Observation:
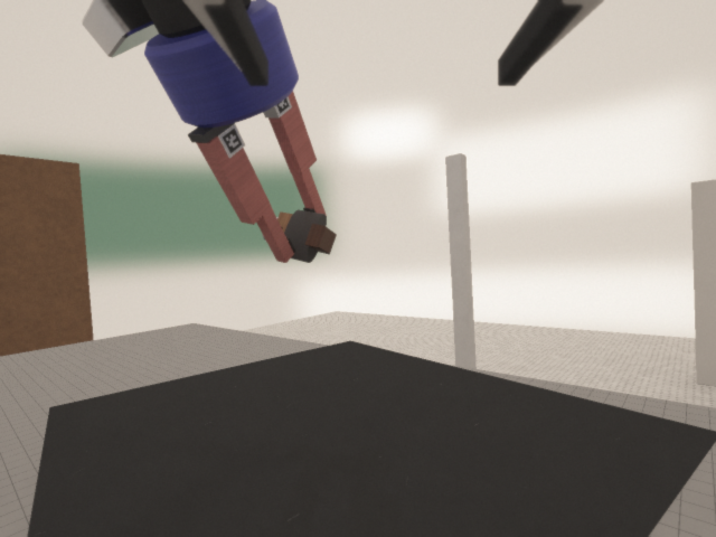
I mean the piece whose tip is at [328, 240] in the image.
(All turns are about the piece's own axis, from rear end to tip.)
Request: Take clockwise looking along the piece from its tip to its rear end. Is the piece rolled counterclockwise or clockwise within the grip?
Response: counterclockwise
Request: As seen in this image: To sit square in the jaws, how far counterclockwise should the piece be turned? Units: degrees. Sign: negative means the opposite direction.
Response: -28
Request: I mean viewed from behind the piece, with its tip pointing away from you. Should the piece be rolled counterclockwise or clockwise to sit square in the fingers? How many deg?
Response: counterclockwise, 28°
